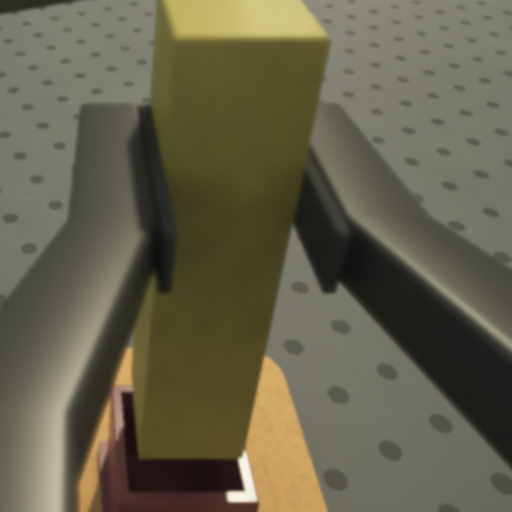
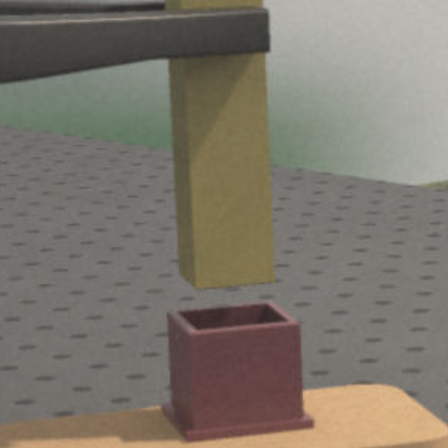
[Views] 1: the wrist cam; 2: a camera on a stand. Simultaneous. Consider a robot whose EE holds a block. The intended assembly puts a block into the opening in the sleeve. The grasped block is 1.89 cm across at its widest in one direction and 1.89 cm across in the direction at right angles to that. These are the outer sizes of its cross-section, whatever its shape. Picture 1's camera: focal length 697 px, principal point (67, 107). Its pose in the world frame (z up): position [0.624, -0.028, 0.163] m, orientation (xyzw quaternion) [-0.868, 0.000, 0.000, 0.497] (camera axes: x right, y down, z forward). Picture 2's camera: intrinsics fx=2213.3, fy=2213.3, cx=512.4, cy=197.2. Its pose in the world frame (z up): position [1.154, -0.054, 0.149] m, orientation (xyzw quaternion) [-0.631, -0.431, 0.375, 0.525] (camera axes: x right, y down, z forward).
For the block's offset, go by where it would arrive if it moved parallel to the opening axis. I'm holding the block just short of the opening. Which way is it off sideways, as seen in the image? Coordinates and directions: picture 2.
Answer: Left.
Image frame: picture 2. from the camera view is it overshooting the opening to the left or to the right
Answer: to the left
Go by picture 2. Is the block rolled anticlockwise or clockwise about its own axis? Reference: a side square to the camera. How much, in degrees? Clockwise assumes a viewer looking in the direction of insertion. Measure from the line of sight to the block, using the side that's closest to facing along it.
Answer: Anticlockwise, 12.5 degrees
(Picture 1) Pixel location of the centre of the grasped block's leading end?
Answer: (183, 414)
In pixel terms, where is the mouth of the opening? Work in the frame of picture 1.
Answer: (179, 438)
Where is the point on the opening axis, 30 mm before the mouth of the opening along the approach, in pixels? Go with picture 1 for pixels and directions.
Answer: (192, 334)
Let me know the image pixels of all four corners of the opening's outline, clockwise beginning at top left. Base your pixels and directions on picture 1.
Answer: (120, 391), (223, 391), (246, 492), (128, 492)
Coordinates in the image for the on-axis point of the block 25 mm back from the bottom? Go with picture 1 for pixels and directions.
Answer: (195, 323)
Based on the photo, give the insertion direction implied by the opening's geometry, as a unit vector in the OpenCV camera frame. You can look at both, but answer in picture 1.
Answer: [0.00, 0.86, 0.51]
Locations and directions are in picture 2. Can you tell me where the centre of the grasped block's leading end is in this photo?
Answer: (226, 279)
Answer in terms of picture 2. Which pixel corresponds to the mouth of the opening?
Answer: (232, 316)
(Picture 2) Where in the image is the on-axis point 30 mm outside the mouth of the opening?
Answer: (227, 192)
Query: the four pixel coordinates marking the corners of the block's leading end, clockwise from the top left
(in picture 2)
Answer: (179, 275), (256, 268), (275, 283), (196, 290)
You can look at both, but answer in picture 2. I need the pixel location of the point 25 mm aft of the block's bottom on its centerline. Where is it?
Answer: (221, 175)
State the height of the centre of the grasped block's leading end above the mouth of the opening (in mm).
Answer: 9 mm
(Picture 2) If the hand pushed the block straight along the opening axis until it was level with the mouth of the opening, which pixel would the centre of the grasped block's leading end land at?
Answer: (228, 316)
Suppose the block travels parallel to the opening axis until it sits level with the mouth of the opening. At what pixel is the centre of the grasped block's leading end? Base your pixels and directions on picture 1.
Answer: (179, 443)
